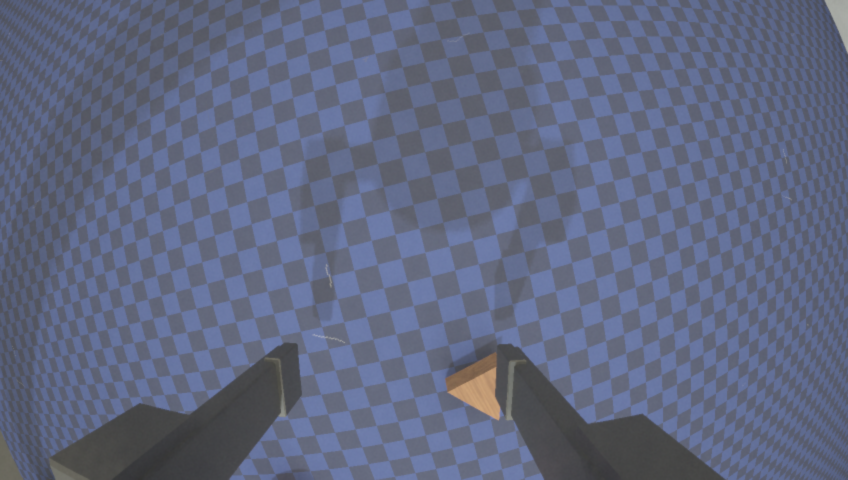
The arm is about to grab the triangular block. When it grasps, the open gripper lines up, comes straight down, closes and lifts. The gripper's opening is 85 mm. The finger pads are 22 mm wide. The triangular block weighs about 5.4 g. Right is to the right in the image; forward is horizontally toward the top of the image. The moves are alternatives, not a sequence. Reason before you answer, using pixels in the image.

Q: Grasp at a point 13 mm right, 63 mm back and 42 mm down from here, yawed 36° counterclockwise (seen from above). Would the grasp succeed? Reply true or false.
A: Open fingertips: (368, 478) and (485, 407)
Their height above the table: 6 mm
Way in: a finger hits the triangular block at (488, 397).
Answer: false

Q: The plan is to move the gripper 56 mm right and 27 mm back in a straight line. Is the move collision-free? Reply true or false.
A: Path of the gripper's tip: (396, 373) to (521, 424)
Height above the table: 48 mm to 48 mm
Nothing is in the way.
Answer: true

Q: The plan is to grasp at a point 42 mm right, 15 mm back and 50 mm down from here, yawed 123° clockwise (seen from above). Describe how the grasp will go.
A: Open fingertips: (435, 422) and (517, 303)
Their height above the table: -2 mm
Way in: a finger hits the table at (412, 422).
Answer: A finger hits the table on the way in.

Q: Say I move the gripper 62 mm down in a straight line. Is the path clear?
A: Path of the gripper's tip: (396, 373) to (402, 336)
Height above the table: 48 mm to -14 mm
After 29 mm, a finger hits the triangular block at (485, 373).
Answer: No
